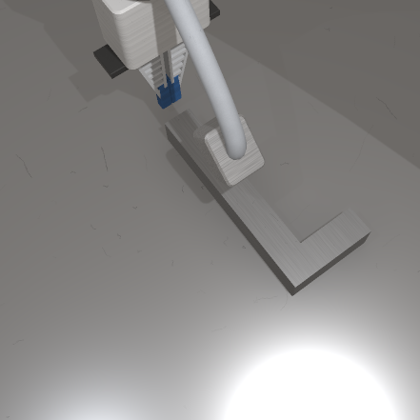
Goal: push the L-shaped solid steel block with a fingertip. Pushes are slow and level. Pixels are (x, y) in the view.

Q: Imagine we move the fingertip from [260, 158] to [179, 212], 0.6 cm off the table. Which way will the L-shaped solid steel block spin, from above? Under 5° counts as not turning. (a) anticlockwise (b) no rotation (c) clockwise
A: a
